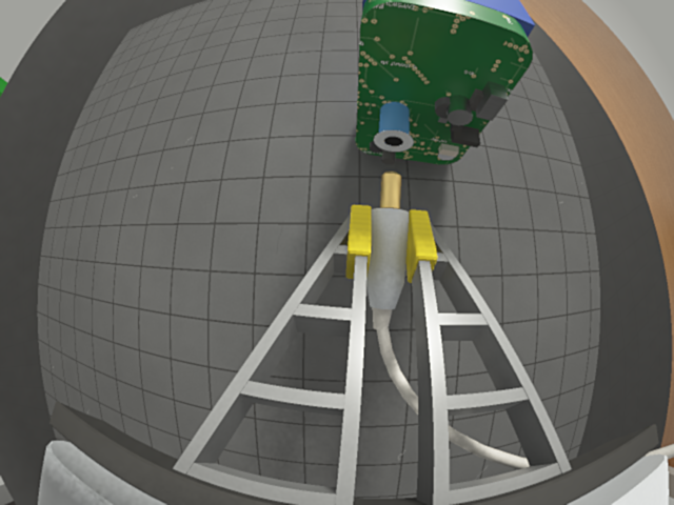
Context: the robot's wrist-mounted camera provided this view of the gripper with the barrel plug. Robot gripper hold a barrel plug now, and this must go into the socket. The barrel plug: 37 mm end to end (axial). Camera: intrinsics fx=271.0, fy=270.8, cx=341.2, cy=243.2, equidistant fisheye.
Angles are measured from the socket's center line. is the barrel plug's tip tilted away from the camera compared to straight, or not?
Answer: no
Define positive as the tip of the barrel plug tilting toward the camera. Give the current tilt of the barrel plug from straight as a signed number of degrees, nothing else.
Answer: 8
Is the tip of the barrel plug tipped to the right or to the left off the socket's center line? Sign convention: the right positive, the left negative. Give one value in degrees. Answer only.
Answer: -1
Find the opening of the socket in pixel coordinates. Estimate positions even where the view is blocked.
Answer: [393, 141]
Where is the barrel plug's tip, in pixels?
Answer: [391, 173]
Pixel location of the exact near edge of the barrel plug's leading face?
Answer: [391, 171]
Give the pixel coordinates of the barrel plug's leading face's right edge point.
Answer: [398, 174]
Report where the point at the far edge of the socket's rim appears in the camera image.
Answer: [393, 146]
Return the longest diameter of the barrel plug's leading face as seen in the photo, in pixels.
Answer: 14 px
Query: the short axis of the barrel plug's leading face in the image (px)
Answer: 4 px
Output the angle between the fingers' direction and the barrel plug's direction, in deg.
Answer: 41°
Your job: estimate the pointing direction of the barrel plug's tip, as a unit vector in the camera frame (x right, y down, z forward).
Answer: [0.08, -1.00, 0.05]
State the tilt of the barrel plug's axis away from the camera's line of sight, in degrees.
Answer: 72°
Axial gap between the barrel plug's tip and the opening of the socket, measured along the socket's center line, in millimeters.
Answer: 11.5 mm
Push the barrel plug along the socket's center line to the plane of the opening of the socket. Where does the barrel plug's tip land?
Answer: [393, 139]
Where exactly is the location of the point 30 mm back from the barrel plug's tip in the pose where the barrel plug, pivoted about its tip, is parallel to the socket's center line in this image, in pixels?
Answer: [382, 281]
